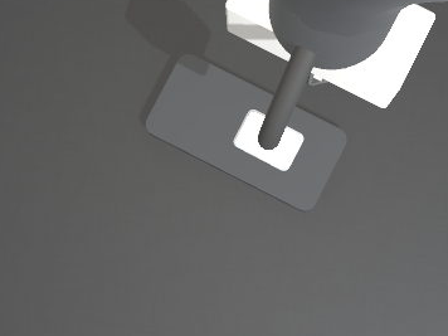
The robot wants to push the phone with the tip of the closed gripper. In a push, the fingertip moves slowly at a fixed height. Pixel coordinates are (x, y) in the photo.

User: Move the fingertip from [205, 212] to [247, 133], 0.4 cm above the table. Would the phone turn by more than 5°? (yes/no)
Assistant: no

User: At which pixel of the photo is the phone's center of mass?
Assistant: [246, 132]

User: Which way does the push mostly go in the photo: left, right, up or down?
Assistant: up
